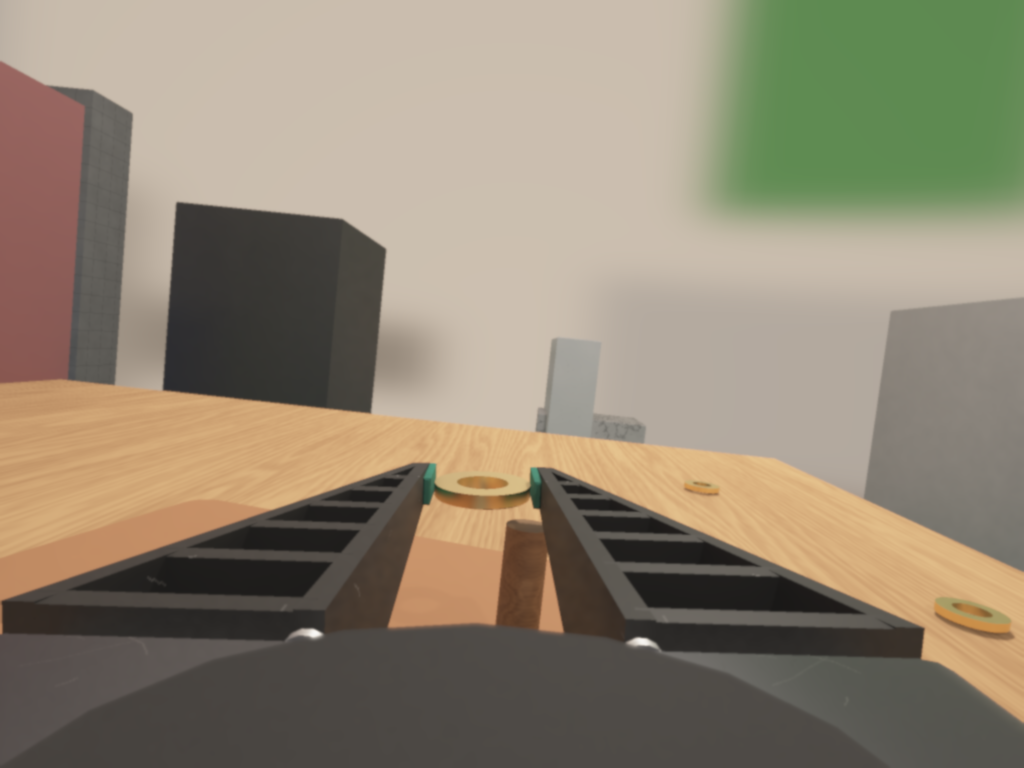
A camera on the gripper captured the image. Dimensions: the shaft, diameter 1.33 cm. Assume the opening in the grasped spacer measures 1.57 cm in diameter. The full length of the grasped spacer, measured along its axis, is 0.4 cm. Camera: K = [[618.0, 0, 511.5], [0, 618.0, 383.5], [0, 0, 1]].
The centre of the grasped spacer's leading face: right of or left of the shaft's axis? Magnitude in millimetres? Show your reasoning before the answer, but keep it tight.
Leading end at [482, 496], shaft at [528, 525]
Gap along the axis ≈ 6.7 mm
Pushed straight on, it lands at [479, 517]
Its miss has a component of 49.0 px left
Scale that way ≈ 3.32 px/mm
Offset = 49.0 / 3.32 = 14.8 mm
Answer: 14.8 mm left

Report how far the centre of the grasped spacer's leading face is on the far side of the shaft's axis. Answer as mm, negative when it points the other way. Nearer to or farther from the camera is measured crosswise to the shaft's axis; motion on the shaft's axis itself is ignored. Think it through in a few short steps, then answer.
Leading end at [482, 496], shaft at [528, 525]
Gap along the axis ≈ 6.7 mm
Pushed straight on, it lands at [479, 517]
Its miss has a component of 2.4 px farther from the camera
Scale that way ≈ 0.95 px/mm
Offset = 2.4 / 0.95 = 2.5 mm
Answer: 2.5

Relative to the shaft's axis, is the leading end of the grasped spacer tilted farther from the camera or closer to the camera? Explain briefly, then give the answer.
Leading end at [482, 496]
10 mm back along its center line: [483, 463]
If it were straight, that would be at [485, 463]
The difference has a component of 0.2 px closer to the camera
At about 0.66 px/mm, that's 0.2 / 0.66 = 0.3 mm
Its rear end leans asin(0.3 / 10) = 2° that way, so its leading end points farther from the camera
Answer: Farther

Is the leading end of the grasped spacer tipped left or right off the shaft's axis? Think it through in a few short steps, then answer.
Leading end at [482, 496]
10 mm back along its center line: [483, 463]
If it were straight, that would be at [485, 463]
The difference has a component of 1.9 px left
At about 3.32 px/mm, that's 1.9 / 3.32 = 0.6 mm
Its rear end leans asin(0.6 / 10) = 3° that way, so its leading end points right
Answer: Right
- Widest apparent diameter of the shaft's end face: 45 px
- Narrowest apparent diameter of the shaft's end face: 13 px
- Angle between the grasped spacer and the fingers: 90 degrees
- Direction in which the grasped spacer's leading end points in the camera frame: [-0.05, 0.99, 0.09]
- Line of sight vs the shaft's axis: 74 degrees
